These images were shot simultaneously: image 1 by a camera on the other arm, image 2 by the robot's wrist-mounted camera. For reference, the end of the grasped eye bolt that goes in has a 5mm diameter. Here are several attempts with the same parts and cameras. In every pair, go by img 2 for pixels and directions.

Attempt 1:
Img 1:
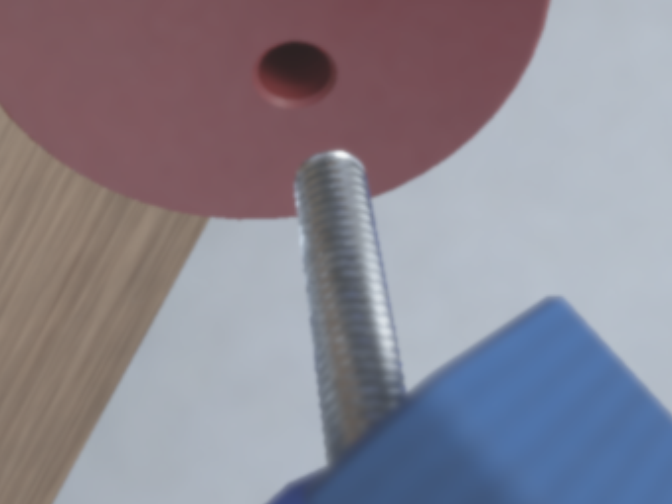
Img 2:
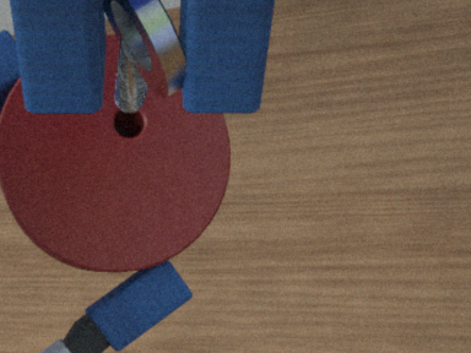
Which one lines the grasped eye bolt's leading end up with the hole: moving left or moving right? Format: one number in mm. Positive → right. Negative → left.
+1
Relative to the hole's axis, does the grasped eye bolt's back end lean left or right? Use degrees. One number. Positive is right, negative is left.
-4.8
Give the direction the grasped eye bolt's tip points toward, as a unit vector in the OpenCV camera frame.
[-0.07, -0.03, 1.00]

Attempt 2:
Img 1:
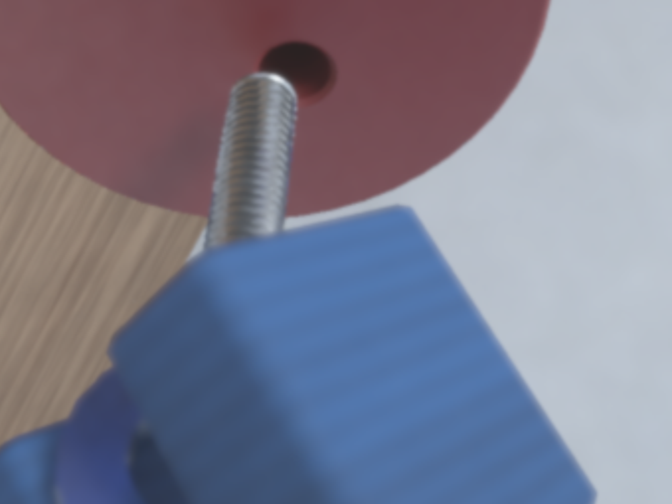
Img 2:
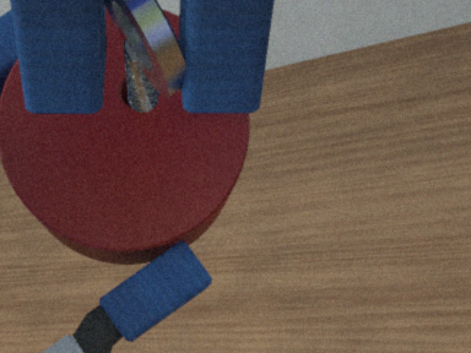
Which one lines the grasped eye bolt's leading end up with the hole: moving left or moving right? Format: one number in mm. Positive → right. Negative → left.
-1
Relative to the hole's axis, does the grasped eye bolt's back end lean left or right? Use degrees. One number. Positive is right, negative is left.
+0.5
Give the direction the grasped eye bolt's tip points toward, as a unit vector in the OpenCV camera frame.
[-0.01, -0.03, 1.00]
